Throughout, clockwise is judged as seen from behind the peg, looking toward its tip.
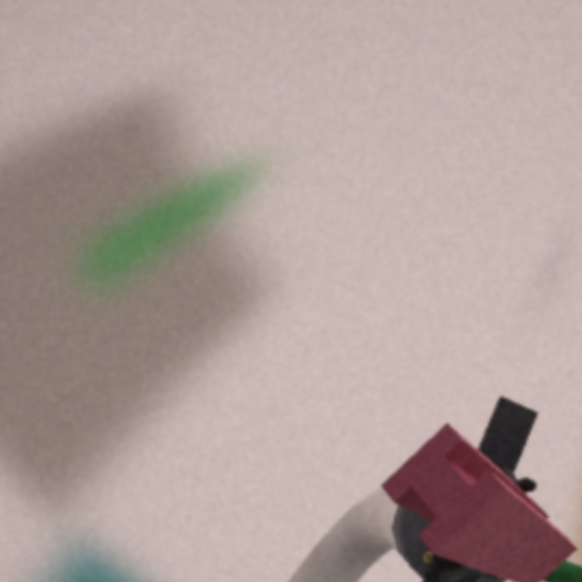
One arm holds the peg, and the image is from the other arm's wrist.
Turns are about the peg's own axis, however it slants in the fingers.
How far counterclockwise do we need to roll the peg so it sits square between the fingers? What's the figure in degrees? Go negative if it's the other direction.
-27
